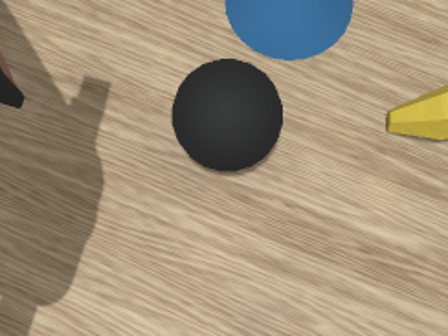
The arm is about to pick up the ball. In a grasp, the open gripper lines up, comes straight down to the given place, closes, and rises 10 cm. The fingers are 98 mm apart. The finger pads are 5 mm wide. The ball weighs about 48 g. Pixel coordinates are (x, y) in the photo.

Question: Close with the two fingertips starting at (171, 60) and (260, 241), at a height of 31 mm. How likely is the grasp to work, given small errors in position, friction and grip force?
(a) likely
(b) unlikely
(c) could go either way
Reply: c
